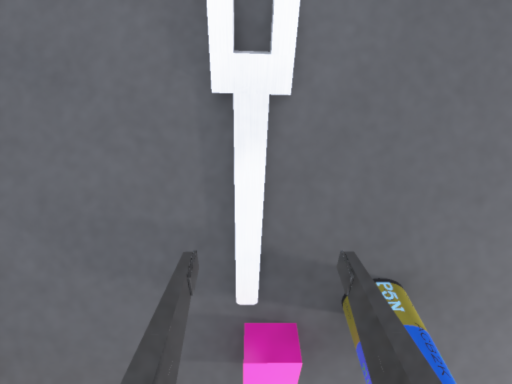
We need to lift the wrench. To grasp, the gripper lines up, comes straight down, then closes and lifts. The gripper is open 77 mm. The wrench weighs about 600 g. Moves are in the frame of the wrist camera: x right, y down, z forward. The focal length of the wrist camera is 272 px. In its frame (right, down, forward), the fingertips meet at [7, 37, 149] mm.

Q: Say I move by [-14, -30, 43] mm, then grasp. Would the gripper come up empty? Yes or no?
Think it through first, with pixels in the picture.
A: Open fingertips: [191, 201] and [300, 201]
Their height above the table: 22 mm
Way in: clear.
Between the pads: nothing. They close 10 mm short of it.
Answer: Yes

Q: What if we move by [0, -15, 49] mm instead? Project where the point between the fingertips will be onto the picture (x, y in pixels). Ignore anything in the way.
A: [265, 221]

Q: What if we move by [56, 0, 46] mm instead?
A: [344, 242]

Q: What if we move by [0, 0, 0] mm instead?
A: [268, 259]

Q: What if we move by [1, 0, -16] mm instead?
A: [271, 266]
